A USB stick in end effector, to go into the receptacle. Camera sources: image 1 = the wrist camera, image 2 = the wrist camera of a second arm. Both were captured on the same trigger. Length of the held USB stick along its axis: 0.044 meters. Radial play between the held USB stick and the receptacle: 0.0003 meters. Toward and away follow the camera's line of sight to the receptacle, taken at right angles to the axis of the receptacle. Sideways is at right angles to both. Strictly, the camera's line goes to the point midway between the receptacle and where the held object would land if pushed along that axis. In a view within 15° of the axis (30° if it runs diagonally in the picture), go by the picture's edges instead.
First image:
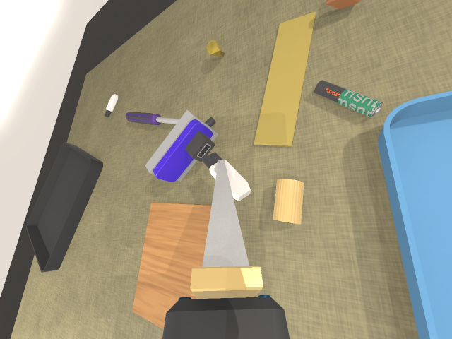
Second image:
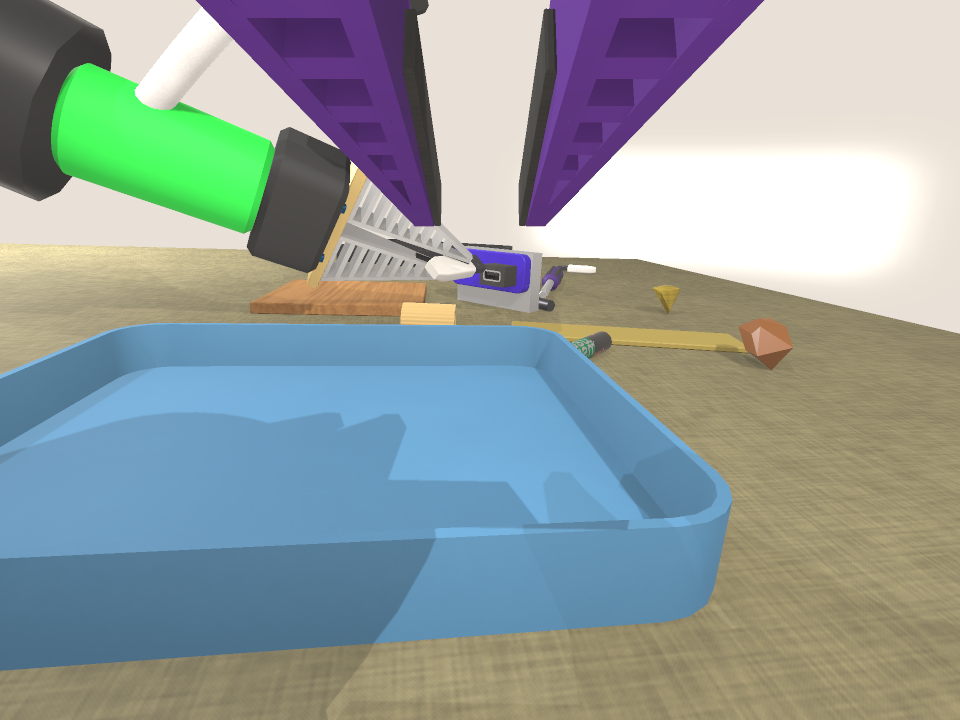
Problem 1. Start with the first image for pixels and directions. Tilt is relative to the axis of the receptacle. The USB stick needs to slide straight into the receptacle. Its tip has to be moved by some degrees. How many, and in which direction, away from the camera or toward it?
1.6 degrees, away from the camera.
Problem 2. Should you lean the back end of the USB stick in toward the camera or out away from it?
toward
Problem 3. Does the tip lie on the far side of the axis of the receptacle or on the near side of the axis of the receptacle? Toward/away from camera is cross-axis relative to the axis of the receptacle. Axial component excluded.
Near side
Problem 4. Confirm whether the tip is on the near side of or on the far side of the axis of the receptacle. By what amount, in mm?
Near side, 9.6 mm
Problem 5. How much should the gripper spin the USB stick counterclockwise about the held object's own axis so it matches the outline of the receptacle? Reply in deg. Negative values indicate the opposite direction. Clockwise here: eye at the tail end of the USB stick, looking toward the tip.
39.6
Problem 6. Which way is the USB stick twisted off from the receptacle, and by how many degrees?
Clockwise, 39.6°
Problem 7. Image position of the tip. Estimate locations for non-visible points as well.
(208, 156)
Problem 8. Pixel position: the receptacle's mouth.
(203, 151)
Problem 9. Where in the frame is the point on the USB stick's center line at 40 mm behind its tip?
(240, 191)
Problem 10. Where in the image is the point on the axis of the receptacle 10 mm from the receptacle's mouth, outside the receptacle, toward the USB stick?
(209, 157)
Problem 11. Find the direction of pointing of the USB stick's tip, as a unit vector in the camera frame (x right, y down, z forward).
[-0.58, -0.62, 0.53]
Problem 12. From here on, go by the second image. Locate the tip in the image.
(479, 263)
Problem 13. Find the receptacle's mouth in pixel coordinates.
(491, 275)
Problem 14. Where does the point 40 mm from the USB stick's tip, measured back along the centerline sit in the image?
(436, 269)
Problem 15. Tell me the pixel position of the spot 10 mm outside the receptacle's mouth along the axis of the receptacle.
(482, 276)
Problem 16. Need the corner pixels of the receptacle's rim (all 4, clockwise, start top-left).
(484, 271), (499, 273), (499, 280), (484, 278)
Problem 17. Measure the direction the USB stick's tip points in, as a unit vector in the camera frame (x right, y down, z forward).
[0.62, -0.23, 0.75]
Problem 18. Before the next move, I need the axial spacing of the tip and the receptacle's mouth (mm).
16.3 mm
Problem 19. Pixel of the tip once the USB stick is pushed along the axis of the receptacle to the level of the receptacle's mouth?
(494, 262)
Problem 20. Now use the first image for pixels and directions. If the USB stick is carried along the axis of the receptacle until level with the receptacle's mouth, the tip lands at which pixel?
(198, 145)
